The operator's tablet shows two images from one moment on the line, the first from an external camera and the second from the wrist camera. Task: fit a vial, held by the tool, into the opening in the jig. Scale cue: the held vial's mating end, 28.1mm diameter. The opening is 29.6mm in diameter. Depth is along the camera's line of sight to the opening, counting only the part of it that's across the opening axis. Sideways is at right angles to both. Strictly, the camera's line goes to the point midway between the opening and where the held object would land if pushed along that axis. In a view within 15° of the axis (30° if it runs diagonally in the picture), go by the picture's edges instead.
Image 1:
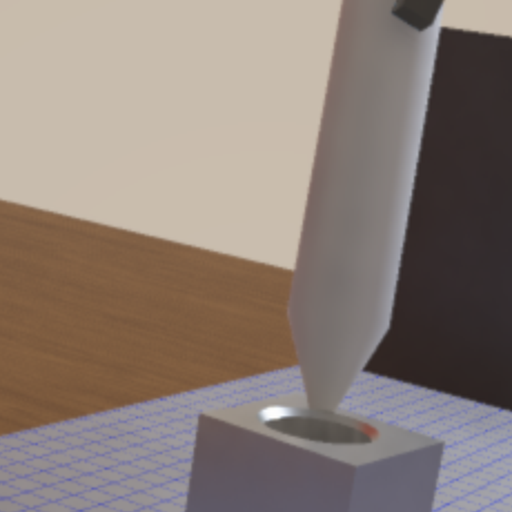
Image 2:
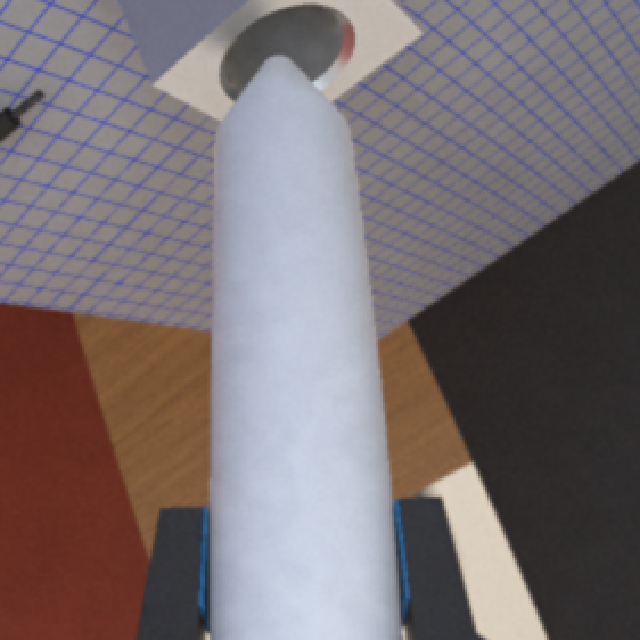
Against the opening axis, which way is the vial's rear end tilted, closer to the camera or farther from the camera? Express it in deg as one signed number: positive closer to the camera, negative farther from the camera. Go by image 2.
+13.8
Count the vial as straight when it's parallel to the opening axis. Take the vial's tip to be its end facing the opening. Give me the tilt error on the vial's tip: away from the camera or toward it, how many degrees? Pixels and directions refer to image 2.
Away from the camera, 13.8°
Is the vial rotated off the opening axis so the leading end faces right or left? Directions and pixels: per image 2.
right
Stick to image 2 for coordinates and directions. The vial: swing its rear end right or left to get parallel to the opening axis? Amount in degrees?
right, 14.9°
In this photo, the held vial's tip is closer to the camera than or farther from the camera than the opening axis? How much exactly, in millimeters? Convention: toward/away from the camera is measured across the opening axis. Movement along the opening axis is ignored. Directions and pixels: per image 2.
closer, 2.8 mm
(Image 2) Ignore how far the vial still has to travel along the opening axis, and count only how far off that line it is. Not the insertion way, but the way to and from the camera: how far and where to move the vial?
2.8 mm farther from the camera
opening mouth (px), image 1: (318,425)
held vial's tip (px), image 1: (321,410)
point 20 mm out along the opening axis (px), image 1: (330,353)
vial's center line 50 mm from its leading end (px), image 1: (352,231)
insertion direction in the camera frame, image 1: [-0.15, 0.95, 0.27]
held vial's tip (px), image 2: (278,67)
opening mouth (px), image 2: (288,59)
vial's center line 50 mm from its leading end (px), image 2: (288,235)
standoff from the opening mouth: 3.2 mm
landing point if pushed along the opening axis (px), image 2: (273,58)
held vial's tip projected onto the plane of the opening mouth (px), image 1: (319,421)
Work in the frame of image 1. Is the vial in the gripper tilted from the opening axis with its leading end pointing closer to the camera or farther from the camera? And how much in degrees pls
closer, 20.2°
